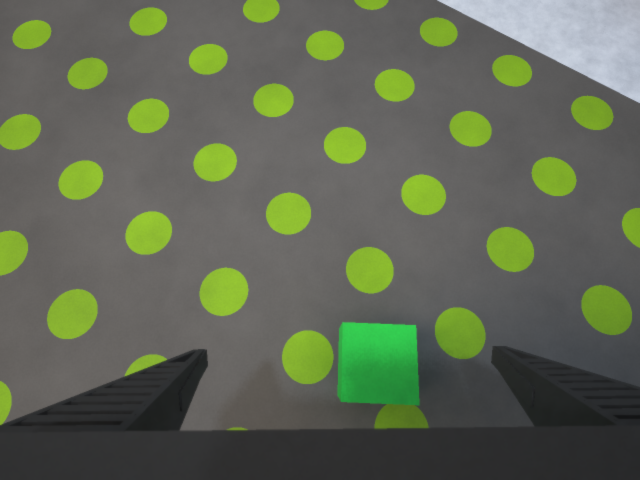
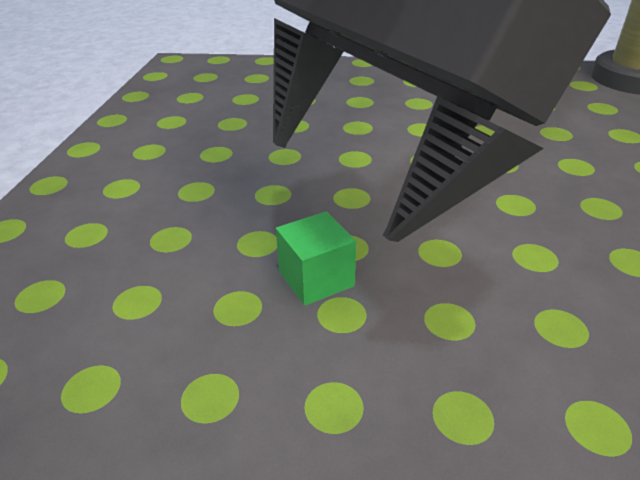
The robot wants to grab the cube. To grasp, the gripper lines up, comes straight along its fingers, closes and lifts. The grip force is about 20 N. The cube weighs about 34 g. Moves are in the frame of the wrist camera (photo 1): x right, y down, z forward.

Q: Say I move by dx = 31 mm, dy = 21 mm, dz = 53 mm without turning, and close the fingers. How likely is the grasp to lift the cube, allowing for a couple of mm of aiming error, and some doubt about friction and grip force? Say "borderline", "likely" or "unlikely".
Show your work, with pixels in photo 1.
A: Open fingertips: (304, 365) and (503, 363)
Their height above the table: 18 mm
Way in: clear.
The fingers overlap it by 19 mm from their tips.
Width at the pads: 33 mm
Once gripped, the pads press on it head-on.
Weight: about 34 g
Center of mass: (374, 362)
The pads can hold that.
Answer: likely

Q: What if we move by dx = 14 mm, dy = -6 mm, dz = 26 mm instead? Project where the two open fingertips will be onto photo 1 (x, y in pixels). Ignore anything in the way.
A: (260, 321) and (494, 319)

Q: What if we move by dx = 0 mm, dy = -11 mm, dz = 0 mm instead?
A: (207, 324) and (491, 321)

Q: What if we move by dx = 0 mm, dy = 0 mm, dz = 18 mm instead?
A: (222, 342) and (469, 339)
